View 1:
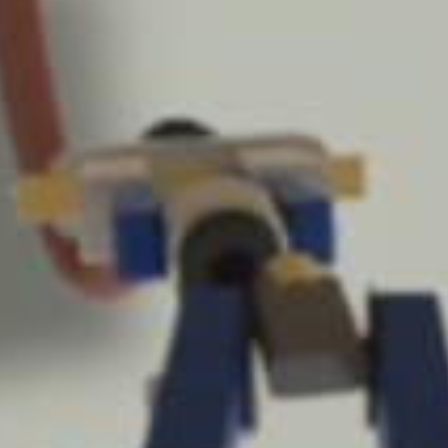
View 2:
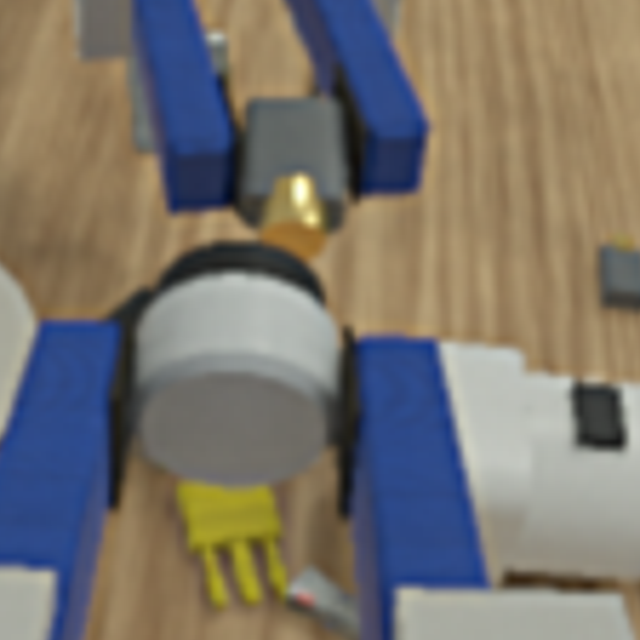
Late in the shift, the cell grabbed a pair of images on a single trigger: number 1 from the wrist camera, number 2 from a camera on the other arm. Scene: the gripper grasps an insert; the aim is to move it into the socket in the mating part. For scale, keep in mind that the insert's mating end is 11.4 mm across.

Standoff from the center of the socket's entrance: 26 mm
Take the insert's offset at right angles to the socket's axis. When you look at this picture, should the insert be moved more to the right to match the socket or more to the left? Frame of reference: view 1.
left
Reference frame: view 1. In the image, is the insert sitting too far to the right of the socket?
Yes
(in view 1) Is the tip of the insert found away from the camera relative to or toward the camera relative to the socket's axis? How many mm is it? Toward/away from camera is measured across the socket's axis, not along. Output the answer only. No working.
9 mm toward
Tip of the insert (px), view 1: [289, 276]
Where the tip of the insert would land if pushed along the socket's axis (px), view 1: [269, 221]
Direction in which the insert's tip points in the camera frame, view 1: [-0.15, -0.53, 0.83]
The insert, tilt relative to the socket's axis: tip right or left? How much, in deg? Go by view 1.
2 degrees right
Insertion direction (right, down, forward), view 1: [-0.16, -0.44, 0.88]
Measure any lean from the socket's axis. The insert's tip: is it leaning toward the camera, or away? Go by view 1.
toward
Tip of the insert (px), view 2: [293, 242]
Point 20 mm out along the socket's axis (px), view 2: [243, 208]
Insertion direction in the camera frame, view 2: [-0.08, 0.71, -0.70]
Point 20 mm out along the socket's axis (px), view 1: [244, 317]
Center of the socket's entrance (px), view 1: [233, 271]
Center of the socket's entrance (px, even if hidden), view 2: [239, 300]
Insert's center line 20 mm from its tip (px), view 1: [308, 340]
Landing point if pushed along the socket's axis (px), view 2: [292, 359]
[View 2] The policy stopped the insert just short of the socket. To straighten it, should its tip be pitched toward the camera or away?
Its tip should be pitched toward the camera.
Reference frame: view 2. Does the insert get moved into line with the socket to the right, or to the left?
left
